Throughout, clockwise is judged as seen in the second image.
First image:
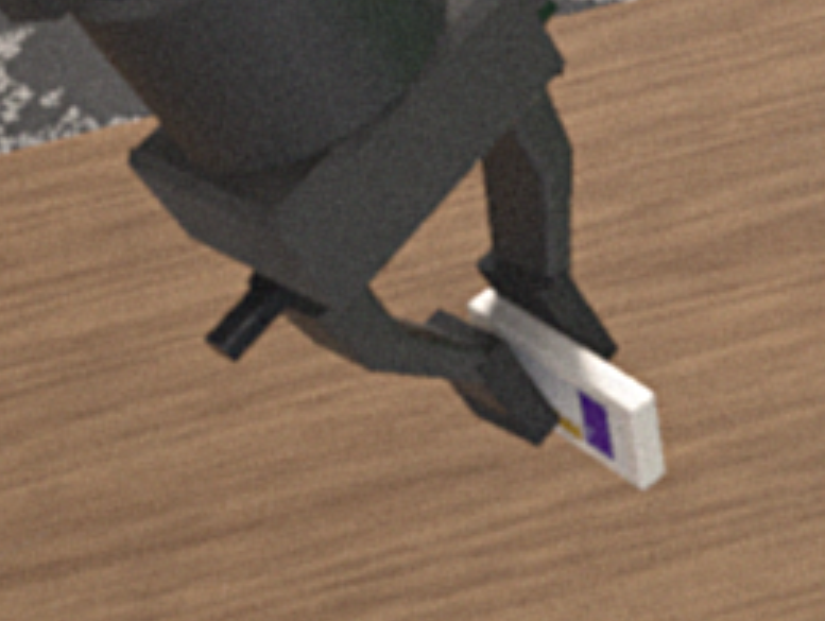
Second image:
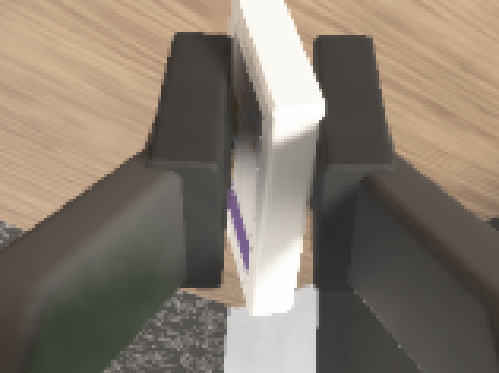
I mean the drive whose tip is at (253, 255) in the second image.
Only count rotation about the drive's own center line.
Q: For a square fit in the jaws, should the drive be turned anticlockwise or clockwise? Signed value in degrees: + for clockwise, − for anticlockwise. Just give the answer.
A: 15

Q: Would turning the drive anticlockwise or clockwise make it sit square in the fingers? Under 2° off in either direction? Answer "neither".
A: Clockwise

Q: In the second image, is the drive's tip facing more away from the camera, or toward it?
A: Away
